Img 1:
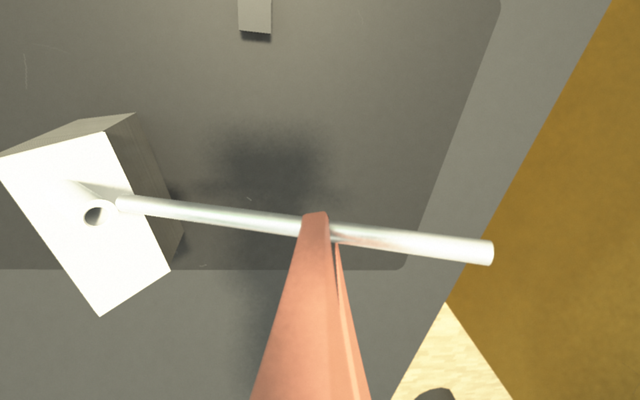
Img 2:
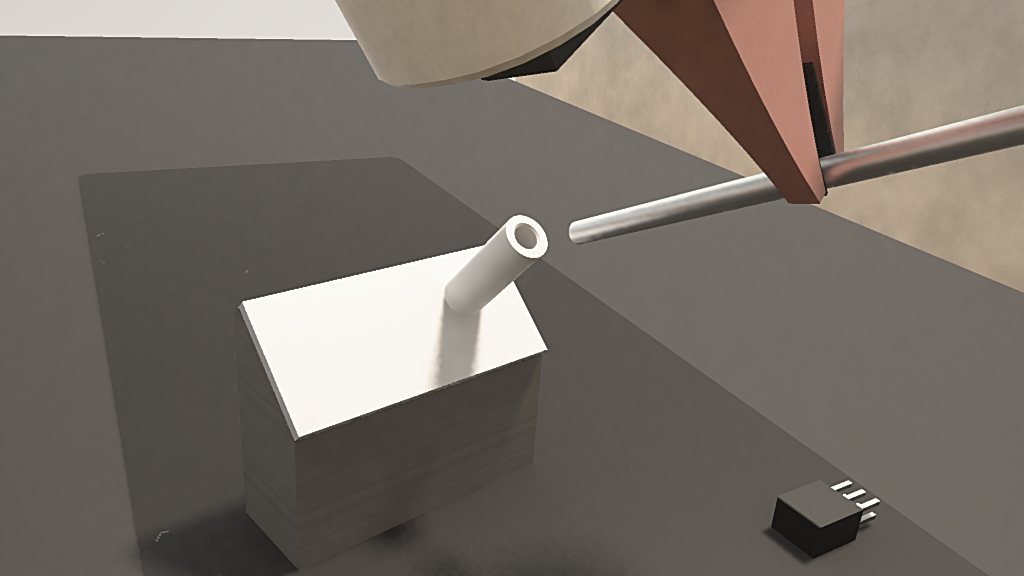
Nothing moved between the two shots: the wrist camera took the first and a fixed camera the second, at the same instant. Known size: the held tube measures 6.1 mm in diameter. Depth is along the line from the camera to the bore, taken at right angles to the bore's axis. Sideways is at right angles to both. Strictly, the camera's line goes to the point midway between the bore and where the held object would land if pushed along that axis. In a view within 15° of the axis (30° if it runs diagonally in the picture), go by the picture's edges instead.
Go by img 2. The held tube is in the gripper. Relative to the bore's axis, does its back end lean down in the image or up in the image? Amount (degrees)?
18 degrees down

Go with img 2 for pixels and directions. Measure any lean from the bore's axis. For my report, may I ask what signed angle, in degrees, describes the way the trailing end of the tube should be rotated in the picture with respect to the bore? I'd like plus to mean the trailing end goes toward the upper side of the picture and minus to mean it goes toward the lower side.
+18°

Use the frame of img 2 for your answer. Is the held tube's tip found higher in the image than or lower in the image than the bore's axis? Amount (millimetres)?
8.4 mm lower

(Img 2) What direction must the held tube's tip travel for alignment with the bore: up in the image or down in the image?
up

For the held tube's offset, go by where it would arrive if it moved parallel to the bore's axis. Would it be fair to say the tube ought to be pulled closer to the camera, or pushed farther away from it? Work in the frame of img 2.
pulled
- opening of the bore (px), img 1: [97, 216]
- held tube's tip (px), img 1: [124, 202]
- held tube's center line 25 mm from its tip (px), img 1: [184, 210]
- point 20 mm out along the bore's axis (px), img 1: [120, 233]
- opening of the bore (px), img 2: [527, 236]
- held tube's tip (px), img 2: [577, 233]
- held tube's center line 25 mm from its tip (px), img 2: [646, 216]
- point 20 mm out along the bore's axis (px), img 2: [568, 197]
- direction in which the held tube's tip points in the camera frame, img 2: [-0.59, 0.10, 0.80]
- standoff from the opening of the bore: 11.6 mm
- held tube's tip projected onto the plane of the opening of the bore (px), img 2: [553, 254]
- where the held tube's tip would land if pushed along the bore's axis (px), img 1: [110, 194]
